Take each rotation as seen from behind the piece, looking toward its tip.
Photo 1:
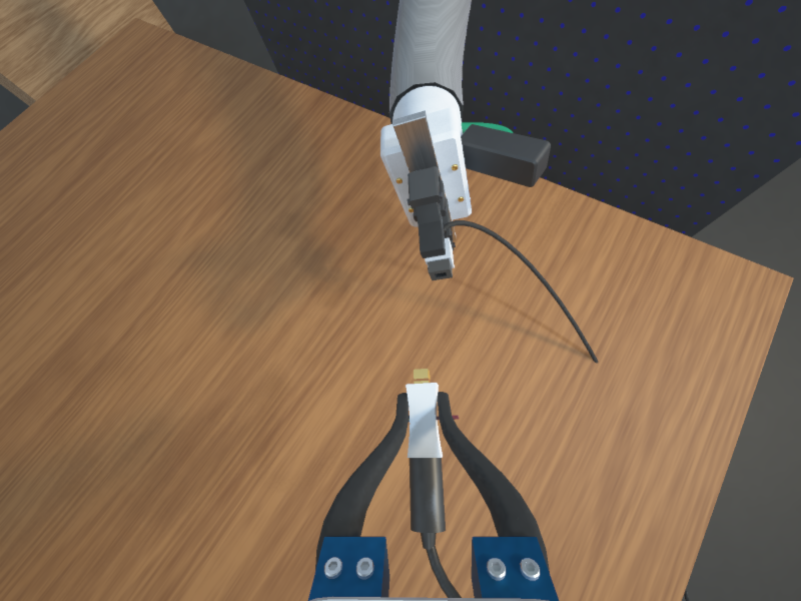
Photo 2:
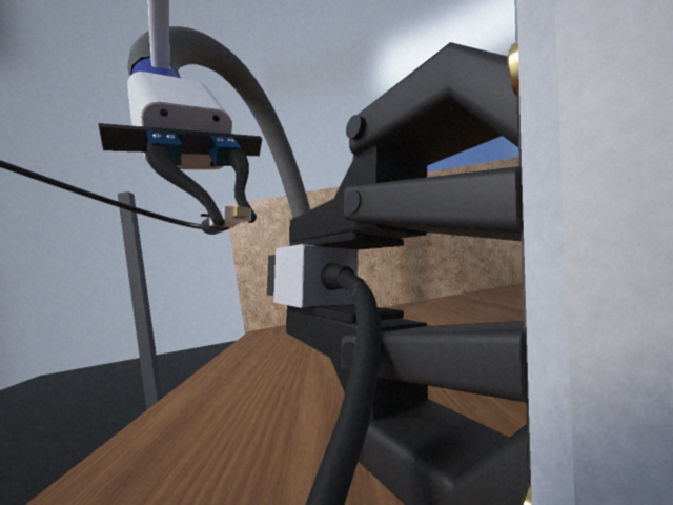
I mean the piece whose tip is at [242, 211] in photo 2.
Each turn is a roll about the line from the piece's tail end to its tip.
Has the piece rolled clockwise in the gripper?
no
